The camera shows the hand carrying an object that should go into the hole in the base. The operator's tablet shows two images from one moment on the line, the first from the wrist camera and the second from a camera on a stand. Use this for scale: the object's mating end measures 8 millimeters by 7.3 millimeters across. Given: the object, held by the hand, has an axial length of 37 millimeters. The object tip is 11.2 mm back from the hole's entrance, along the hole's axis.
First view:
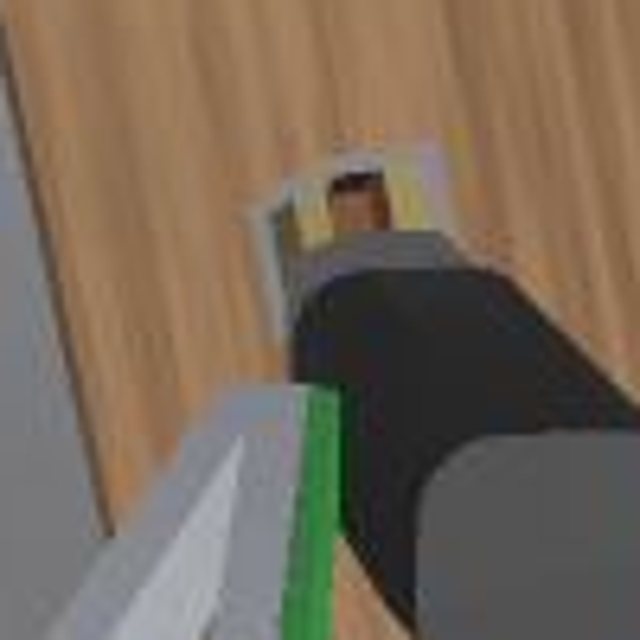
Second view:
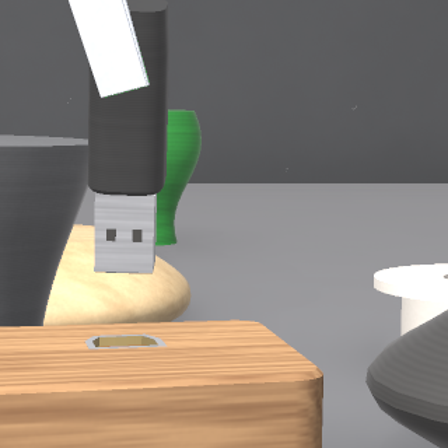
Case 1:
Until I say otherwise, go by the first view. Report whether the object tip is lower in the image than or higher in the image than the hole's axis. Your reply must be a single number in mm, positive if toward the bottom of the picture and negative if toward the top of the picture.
-0.1
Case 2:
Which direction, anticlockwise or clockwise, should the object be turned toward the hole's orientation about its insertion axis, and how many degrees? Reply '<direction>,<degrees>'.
anticlockwise,12
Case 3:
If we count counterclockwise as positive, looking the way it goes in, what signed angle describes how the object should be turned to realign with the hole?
12°
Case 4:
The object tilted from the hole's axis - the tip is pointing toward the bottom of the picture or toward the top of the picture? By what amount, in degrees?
1° down
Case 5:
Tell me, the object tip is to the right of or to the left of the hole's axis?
Right
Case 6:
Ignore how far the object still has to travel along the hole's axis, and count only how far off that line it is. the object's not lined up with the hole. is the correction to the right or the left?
to the left
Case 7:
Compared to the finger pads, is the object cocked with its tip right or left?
Left
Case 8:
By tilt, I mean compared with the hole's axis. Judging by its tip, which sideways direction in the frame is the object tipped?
Left
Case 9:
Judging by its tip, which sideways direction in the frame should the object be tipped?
Right
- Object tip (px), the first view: [360, 312]
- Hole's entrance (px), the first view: [357, 257]
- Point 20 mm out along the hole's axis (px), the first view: [333, 366]
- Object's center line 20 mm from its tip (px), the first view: [451, 428]
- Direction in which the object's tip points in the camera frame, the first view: [-0.24, -0.19, 0.95]
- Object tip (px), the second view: [126, 264]
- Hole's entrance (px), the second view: [124, 341]
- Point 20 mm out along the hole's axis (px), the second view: [126, 201]
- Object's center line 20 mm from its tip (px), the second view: [128, 128]
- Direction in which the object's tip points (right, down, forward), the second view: [-0.08, 0.96, 0.28]
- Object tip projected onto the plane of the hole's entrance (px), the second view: [124, 342]
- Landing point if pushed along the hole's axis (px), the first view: [372, 255]
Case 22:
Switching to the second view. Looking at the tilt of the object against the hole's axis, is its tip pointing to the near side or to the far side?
Far side
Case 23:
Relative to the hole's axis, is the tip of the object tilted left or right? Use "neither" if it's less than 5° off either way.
neither
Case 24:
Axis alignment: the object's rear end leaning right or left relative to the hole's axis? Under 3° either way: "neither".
neither
